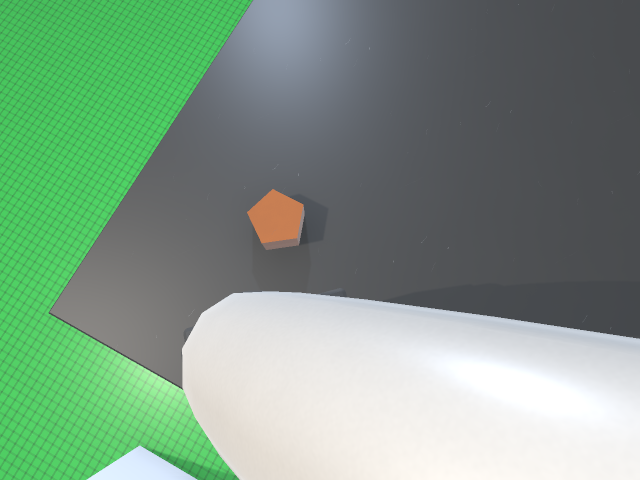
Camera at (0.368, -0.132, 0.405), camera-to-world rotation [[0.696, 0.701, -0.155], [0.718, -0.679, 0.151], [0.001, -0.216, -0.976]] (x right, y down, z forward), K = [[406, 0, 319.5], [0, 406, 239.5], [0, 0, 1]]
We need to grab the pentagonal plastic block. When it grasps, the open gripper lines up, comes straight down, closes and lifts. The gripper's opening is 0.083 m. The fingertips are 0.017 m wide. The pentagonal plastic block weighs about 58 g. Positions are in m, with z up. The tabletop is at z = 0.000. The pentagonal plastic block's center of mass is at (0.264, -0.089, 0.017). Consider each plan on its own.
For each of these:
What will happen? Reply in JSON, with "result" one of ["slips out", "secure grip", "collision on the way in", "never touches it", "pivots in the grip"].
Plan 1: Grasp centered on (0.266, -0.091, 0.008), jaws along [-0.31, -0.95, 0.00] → {"result": "secure grip"}
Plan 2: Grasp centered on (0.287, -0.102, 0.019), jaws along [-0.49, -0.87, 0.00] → {"result": "secure grip"}
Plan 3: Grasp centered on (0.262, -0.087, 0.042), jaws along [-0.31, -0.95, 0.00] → {"result": "never touches it"}
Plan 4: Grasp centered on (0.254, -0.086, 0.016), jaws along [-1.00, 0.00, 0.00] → {"result": "secure grip"}
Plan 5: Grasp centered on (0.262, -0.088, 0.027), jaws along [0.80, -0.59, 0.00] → {"result": "secure grip"}
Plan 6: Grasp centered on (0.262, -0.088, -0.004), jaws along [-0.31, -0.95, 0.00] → {"result": "collision on the way in"}
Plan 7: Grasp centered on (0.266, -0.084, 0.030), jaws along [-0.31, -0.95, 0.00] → {"result": "secure grip"}
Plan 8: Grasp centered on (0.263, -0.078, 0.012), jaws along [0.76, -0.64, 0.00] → {"result": "secure grip"}
